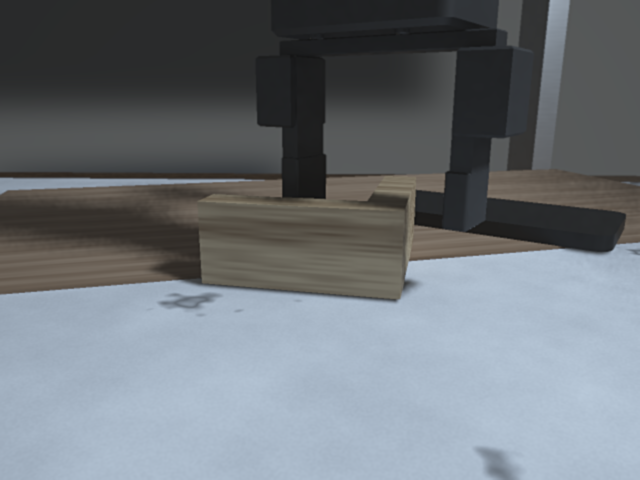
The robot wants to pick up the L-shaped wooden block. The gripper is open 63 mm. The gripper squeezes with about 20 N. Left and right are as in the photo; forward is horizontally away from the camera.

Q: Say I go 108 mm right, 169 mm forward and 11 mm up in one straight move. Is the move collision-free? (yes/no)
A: yes
